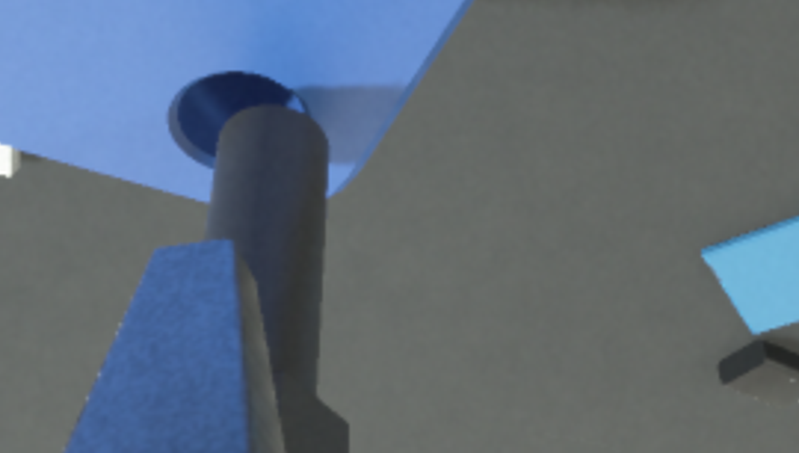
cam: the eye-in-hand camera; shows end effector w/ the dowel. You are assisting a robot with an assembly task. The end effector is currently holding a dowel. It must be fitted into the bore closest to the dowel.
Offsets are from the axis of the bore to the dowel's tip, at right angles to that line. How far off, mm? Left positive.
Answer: -3.8 mm

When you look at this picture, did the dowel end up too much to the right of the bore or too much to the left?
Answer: right

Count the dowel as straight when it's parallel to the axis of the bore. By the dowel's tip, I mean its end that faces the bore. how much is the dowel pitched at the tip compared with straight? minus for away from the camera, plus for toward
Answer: -5°

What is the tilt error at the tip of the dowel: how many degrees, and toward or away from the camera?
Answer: 5° away from the camera

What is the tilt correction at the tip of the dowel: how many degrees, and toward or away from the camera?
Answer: 5° toward the camera

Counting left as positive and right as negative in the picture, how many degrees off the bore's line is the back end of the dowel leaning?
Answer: 2°

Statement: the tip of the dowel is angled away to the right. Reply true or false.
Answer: true
